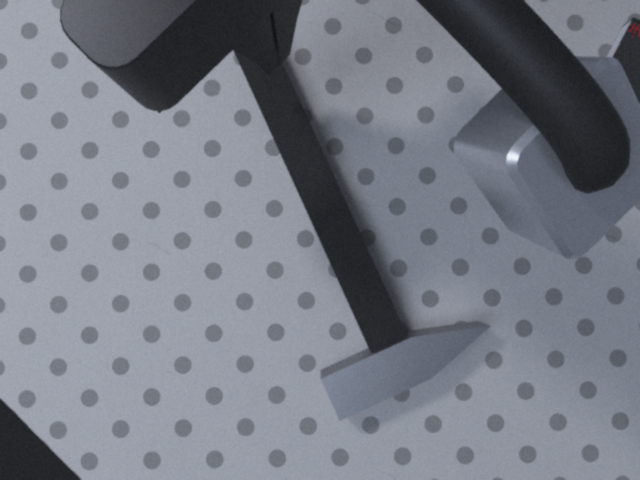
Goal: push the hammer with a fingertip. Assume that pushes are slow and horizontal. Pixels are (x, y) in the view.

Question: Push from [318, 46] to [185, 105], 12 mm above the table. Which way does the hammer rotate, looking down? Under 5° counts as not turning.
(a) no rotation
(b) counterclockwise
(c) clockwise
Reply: b
